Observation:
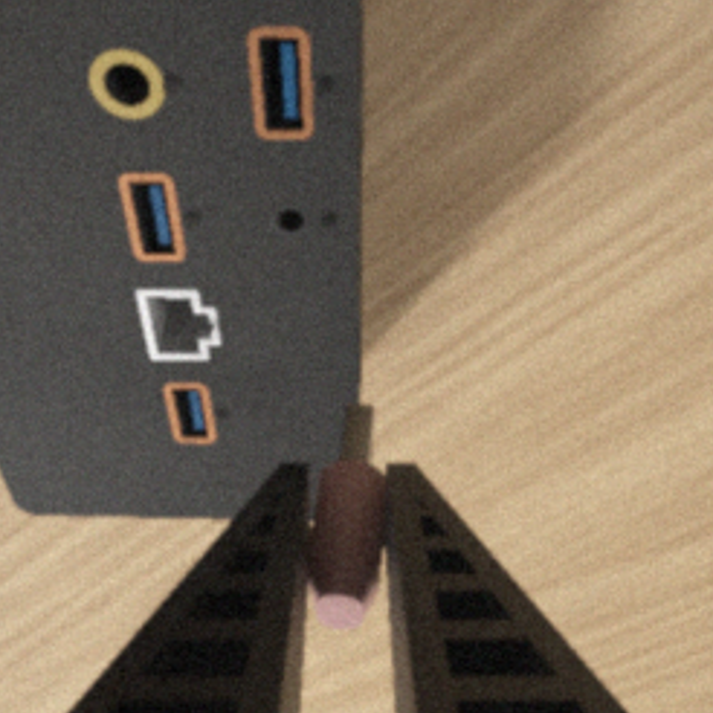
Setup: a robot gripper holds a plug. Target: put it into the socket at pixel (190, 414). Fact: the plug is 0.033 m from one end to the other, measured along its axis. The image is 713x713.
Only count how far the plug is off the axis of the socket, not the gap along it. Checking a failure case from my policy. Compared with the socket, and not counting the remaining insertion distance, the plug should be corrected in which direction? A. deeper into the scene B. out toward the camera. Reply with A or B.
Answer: A
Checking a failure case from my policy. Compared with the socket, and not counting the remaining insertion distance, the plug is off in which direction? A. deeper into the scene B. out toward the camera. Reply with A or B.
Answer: B
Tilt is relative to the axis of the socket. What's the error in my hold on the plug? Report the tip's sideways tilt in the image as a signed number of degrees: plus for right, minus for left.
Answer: 3.5°
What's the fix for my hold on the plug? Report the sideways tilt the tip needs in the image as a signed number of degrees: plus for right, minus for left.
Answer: -3.5°
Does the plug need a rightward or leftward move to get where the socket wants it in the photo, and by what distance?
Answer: Leftward, 27.8 mm
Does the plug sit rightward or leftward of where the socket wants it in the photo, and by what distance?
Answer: Rightward, 27.8 mm
